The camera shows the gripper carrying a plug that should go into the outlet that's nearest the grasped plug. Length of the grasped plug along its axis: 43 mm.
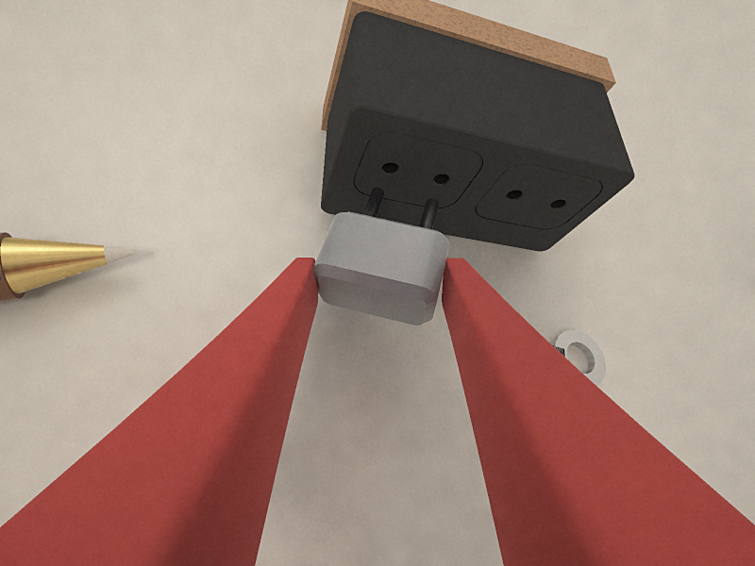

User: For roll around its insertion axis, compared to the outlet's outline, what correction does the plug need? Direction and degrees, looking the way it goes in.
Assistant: Clockwise 17.0°
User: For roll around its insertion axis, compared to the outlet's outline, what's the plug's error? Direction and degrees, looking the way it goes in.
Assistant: Counterclockwise 17.0°
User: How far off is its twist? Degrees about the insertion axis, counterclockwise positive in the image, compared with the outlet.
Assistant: +17.0
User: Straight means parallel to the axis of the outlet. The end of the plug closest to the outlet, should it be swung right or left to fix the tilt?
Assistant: It should be swung left.
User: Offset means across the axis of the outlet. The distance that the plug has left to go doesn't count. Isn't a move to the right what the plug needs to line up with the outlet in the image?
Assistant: Yes
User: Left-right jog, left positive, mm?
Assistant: -4.1 mm
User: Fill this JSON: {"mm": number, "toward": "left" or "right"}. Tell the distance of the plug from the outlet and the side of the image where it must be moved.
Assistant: {"mm": 4.1, "toward": "right"}
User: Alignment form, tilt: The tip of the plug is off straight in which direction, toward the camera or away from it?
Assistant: The tip is off straight by 5.6° away from the camera.
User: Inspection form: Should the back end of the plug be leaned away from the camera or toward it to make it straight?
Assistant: The back end should be leaned 5.6° away from the camera.
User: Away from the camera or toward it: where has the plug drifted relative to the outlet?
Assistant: Away from it
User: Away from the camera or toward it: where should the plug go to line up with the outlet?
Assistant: Toward it
